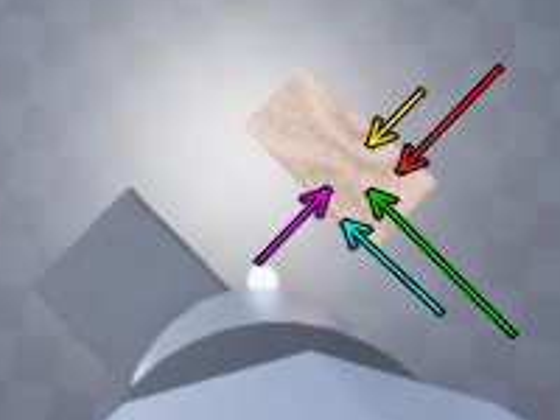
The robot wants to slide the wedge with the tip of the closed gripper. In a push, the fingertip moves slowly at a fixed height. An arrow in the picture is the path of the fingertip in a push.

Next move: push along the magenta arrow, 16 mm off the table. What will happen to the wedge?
It slides along with almost no turn.
